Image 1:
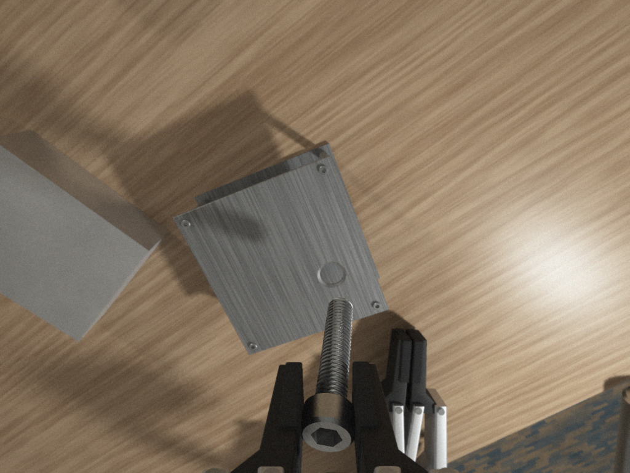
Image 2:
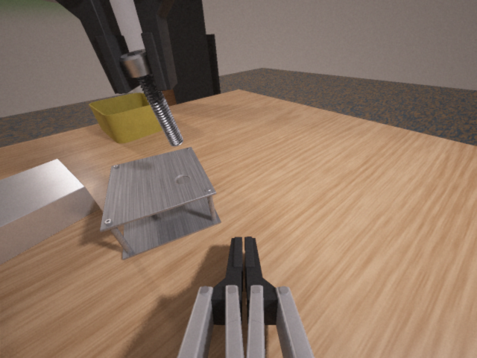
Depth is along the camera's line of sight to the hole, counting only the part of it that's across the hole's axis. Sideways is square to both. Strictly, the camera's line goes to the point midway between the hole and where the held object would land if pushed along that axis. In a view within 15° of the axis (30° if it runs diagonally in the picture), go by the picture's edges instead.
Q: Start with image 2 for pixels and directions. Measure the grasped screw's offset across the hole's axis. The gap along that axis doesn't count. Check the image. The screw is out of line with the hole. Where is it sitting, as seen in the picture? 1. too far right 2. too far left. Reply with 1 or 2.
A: 1

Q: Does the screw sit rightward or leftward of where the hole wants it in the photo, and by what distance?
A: Rightward, 3.9 mm

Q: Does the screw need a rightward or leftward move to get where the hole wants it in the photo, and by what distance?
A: Leftward, 3.9 mm

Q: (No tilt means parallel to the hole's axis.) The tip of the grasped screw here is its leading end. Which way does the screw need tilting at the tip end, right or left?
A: Left

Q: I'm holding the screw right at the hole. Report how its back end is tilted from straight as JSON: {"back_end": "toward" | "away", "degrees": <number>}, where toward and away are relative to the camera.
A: {"back_end": "toward", "degrees": 7}

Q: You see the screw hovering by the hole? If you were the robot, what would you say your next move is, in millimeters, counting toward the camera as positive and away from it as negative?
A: +1.1 mm

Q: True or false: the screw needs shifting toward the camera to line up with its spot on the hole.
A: True
